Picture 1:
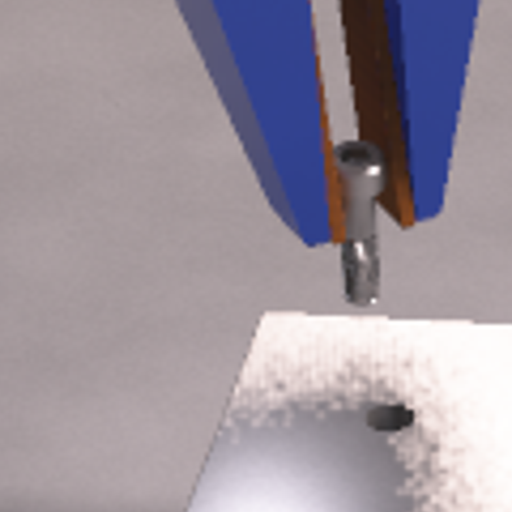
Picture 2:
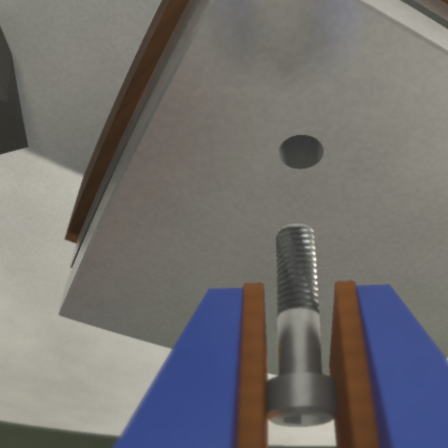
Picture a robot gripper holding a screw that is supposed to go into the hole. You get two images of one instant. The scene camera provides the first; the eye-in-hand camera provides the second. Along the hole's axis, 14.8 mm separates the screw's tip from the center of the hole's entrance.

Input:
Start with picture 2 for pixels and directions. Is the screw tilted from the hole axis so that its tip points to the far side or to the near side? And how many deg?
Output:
near side, 8.6°

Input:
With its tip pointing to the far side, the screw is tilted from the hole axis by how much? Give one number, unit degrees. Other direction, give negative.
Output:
-8.6

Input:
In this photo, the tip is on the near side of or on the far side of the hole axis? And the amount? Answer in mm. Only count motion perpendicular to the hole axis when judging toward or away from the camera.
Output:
near side, 2.1 mm

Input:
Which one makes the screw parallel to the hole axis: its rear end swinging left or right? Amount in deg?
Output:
right, 0.9°
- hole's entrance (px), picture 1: (390, 417)
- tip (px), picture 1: (361, 295)
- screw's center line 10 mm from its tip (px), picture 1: (358, 222)
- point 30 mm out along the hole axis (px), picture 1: (368, 178)
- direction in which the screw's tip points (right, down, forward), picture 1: [-0.08, 0.70, 0.71]
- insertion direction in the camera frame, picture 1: [-0.02, 0.80, 0.61]
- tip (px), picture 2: (295, 233)
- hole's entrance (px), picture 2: (301, 152)
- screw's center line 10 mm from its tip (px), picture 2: (298, 325)
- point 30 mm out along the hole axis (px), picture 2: (317, 378)
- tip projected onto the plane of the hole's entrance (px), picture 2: (290, 139)
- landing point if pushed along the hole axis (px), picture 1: (372, 411)
